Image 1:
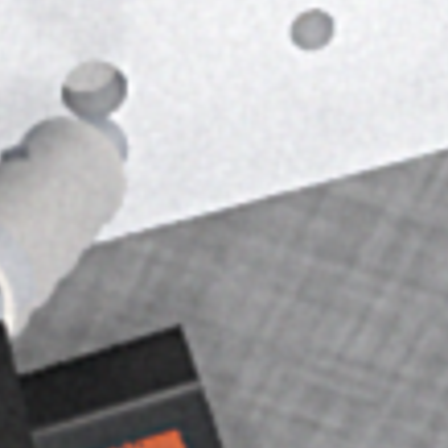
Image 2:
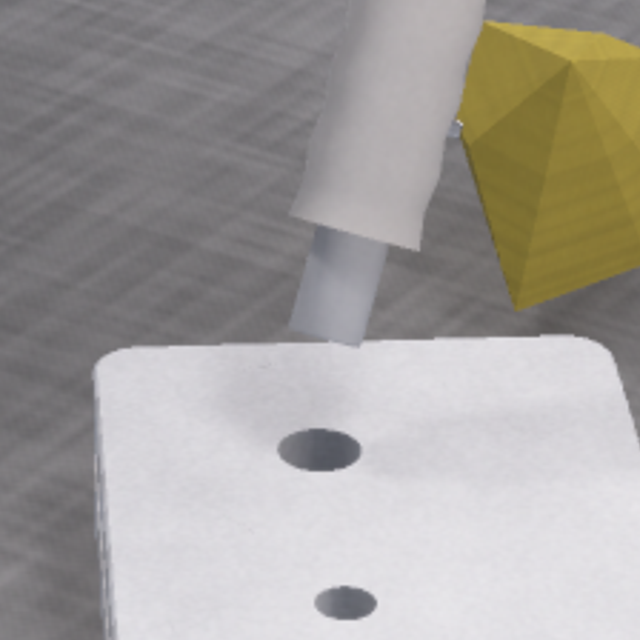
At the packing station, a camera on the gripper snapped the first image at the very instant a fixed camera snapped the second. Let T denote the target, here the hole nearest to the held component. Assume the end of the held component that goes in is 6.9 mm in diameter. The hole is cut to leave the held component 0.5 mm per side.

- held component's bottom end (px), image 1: (99, 142)
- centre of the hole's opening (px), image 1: (94, 90)
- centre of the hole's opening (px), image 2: (319, 450)
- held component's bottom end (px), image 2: (324, 338)
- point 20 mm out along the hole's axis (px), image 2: (323, 261)
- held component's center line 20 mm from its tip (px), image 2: (382, 129)
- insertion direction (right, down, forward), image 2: [0.01, 0.87, 0.49]
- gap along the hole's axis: 11.2 mm
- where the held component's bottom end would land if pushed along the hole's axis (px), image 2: (322, 442)
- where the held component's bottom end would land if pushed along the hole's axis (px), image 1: (82, 90)
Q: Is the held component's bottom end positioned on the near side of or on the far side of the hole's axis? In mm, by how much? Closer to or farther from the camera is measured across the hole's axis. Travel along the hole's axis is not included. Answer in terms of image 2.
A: 1.4 mm to the far side
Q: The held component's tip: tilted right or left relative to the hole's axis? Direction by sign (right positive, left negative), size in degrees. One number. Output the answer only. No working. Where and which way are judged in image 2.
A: -14
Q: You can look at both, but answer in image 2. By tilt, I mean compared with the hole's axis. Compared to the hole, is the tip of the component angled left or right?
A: Left.
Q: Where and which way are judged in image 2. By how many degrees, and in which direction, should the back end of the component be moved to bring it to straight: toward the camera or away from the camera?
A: 27°, toward the camera
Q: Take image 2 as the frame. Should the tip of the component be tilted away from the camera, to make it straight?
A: Yes
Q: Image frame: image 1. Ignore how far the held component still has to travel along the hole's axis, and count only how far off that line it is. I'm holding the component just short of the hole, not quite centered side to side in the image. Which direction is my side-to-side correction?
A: Rightward.
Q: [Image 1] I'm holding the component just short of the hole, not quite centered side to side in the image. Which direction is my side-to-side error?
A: Leftward.
